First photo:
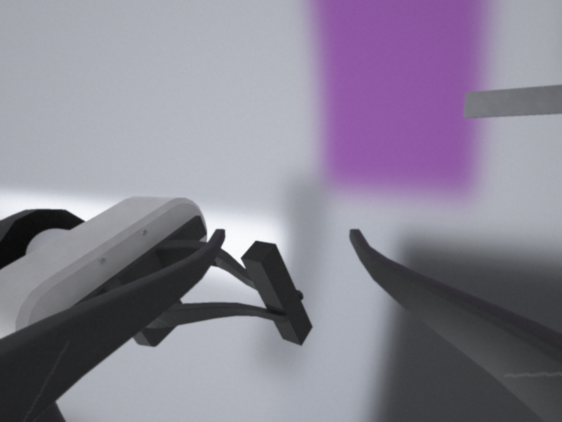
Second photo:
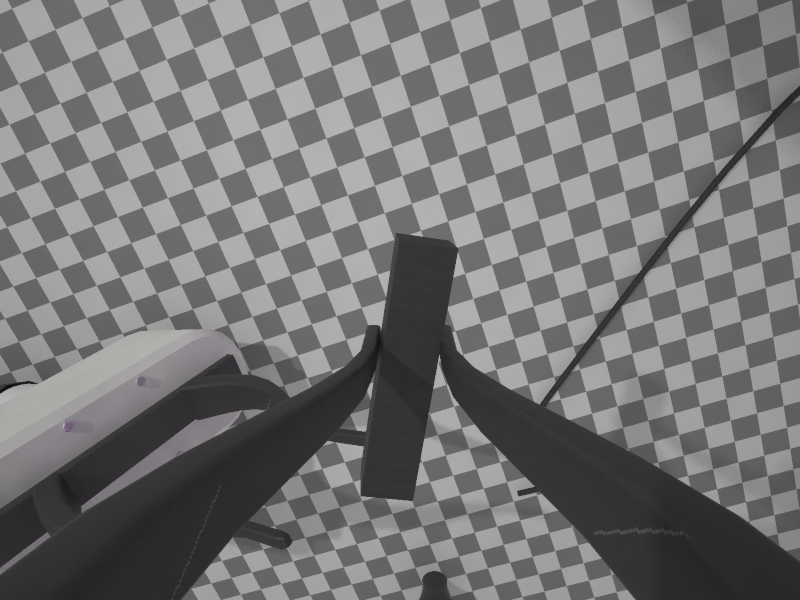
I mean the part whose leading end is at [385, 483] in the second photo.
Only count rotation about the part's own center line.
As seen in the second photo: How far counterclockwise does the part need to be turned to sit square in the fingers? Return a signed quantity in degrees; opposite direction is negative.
-5
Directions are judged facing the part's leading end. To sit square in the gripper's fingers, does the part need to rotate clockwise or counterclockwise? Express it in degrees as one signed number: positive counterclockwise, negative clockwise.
+5
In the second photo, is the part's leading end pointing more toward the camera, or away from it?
Away
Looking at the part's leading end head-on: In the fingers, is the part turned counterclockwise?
No
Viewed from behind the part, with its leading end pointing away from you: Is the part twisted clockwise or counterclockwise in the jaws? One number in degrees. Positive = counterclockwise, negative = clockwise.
+5
